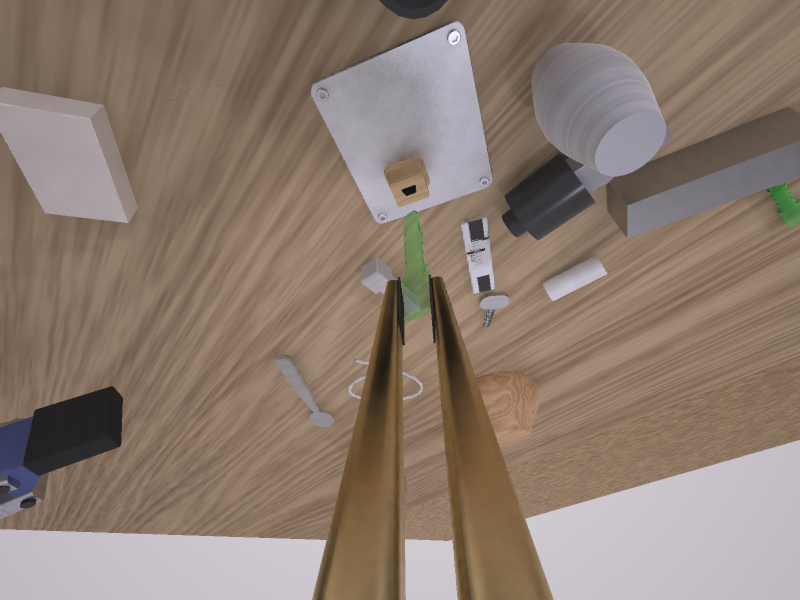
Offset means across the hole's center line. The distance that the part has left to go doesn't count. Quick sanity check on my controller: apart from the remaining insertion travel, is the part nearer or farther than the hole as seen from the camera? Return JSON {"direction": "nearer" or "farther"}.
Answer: {"direction": "nearer"}
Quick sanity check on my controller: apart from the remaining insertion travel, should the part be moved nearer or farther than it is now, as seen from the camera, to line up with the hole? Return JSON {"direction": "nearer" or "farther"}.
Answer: {"direction": "farther"}
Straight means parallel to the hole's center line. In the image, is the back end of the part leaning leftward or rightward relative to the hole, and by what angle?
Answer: Leftward, 4.4°
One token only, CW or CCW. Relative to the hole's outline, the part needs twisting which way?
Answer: CW
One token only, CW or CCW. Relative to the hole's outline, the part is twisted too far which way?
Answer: CCW
